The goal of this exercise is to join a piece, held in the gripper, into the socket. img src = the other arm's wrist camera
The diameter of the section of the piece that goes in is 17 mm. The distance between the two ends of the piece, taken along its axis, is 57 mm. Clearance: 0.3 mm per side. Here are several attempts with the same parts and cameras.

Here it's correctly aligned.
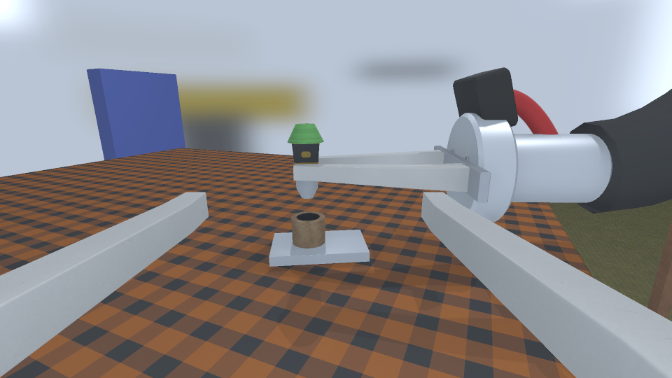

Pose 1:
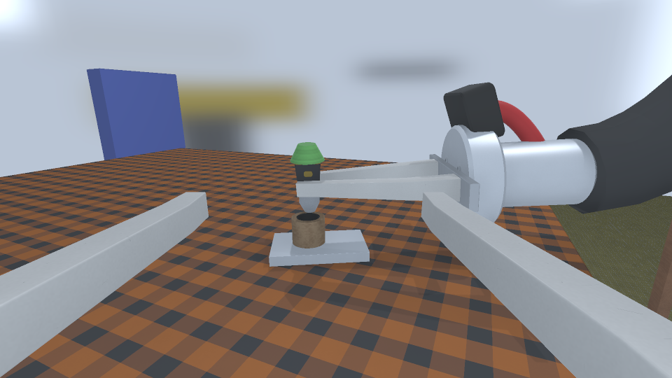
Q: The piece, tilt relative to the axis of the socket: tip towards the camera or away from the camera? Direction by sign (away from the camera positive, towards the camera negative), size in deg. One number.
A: 4.1
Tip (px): [309, 210]
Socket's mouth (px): [308, 216]
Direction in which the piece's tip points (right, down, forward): [0.02, 0.94, 0.33]

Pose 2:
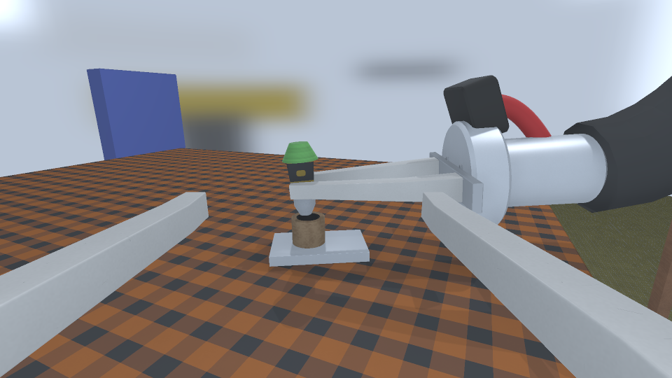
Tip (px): [305, 213]
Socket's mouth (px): [308, 216]
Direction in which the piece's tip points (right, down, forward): [0.07, 0.96, 0.26]

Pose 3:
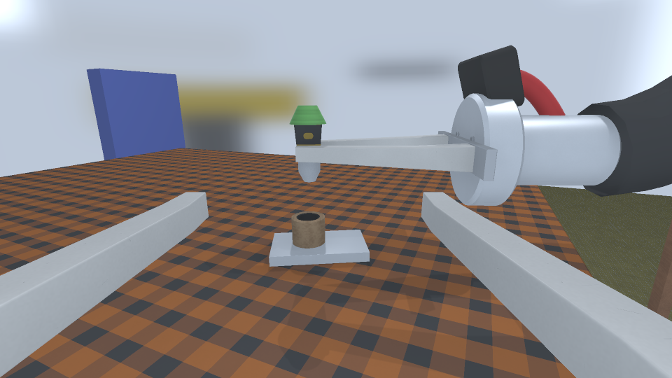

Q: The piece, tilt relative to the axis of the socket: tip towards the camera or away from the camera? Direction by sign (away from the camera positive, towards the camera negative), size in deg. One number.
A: 0.0
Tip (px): [309, 180]
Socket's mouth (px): [308, 216]
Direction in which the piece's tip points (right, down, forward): [0.01, 0.96, 0.26]

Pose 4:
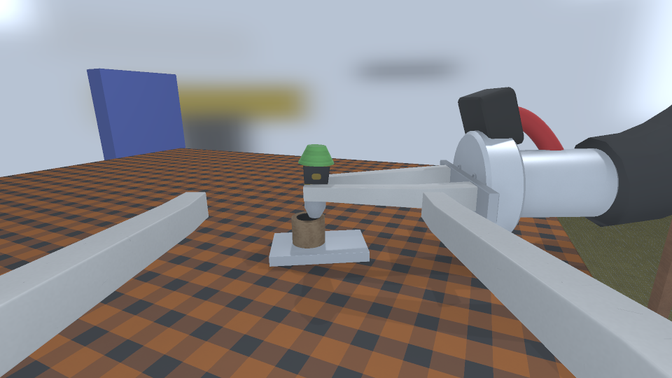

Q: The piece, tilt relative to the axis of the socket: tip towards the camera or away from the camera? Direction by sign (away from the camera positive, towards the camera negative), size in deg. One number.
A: 1.0
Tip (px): [314, 216]
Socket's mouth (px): [308, 216]
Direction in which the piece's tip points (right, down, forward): [-0.04, 0.96, 0.28]

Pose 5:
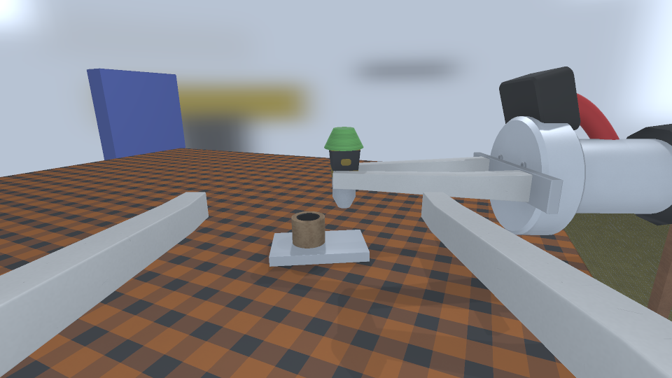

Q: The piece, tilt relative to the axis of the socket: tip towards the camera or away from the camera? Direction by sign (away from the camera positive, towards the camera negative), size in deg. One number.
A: 2.6
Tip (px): [344, 206]
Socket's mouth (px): [308, 216]
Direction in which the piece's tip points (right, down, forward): [0.01, 0.95, 0.31]

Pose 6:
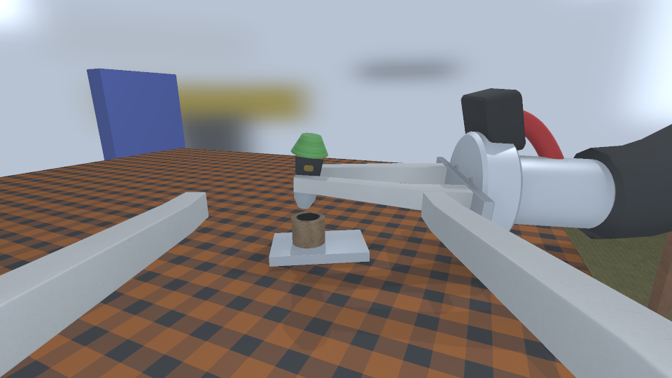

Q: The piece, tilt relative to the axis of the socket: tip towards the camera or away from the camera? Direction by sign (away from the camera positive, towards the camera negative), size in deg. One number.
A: 7.2
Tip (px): [303, 206]
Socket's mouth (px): [308, 216]
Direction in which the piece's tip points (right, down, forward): [-0.14, 0.92, 0.37]

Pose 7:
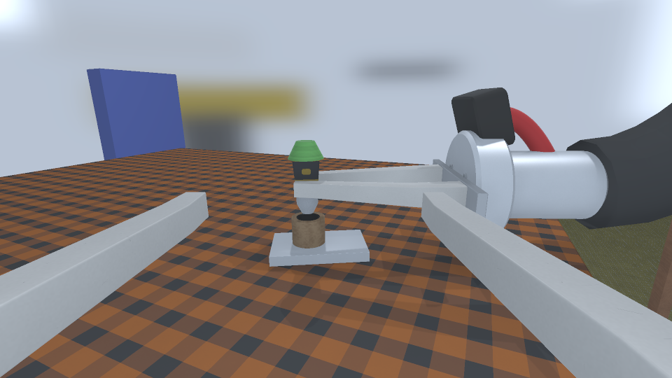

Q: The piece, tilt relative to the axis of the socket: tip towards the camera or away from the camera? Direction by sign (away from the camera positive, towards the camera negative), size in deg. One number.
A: 0.2
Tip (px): [307, 212]
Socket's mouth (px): [308, 216]
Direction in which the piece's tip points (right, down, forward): [0.01, 0.96, 0.27]
